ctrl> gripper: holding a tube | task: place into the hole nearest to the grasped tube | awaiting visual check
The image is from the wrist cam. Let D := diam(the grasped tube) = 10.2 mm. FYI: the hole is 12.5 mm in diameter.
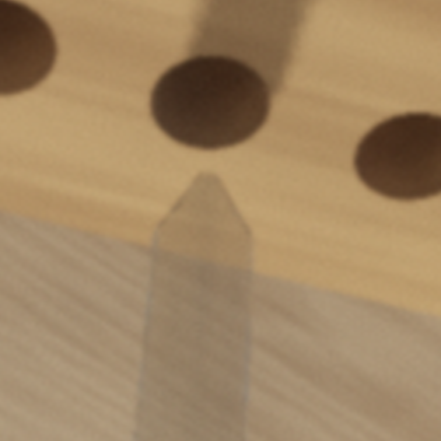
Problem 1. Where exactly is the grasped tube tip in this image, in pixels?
x=207, y=181
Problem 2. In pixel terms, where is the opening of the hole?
x=210, y=104
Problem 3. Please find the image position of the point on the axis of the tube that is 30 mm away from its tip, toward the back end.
x=192, y=401
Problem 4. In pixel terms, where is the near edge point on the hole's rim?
x=209, y=55
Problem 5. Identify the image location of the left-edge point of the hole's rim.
x=149, y=104
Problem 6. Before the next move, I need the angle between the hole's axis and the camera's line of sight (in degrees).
40°
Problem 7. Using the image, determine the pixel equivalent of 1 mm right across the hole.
9.7
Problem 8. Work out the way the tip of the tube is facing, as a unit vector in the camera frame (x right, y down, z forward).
[0.06, -0.75, 0.66]
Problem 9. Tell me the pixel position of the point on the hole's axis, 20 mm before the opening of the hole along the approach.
x=211, y=240
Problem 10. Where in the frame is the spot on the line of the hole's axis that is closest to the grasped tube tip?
x=210, y=128
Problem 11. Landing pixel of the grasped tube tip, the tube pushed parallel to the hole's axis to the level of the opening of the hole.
x=207, y=157
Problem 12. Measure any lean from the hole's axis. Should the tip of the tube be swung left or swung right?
It should be swung left.
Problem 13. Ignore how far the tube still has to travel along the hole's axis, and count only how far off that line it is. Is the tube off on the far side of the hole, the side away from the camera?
Yes
